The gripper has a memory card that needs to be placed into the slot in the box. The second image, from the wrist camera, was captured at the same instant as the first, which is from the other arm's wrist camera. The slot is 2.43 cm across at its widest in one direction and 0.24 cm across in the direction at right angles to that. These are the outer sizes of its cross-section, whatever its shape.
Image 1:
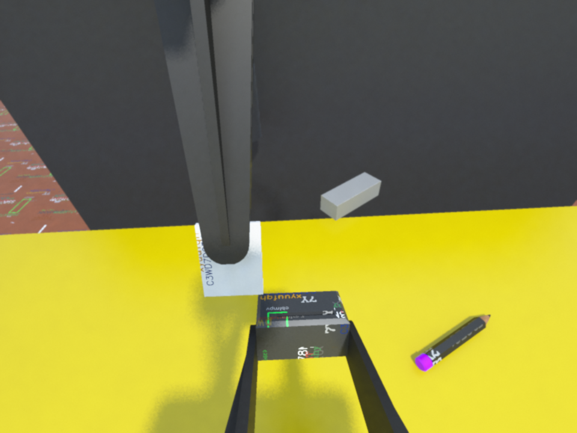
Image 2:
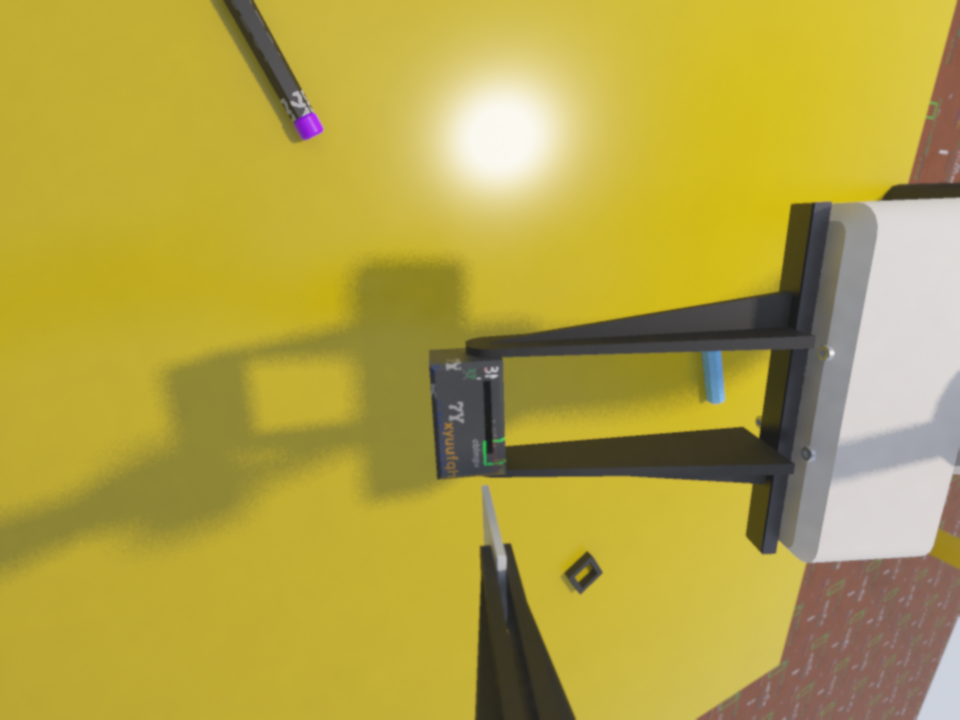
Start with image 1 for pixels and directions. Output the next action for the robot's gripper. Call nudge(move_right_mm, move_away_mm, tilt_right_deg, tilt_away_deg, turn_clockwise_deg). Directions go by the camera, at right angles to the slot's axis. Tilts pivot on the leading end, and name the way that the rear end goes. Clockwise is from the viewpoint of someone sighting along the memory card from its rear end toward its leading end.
nudge(29.4, -3.4, 0, 1, 0)
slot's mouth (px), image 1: (305, 313)
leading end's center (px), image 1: (234, 294)
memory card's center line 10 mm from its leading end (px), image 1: (232, 273)
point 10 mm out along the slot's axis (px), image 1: (305, 293)
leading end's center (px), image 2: (486, 519)
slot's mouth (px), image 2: (488, 418)
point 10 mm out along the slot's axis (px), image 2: (492, 431)
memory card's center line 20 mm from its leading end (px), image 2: (495, 564)
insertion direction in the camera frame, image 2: [-0.10, -0.27, 0.96]
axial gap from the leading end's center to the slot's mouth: 9.2 mm
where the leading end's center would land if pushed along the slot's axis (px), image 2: (483, 502)
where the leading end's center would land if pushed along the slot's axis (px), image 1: (235, 312)
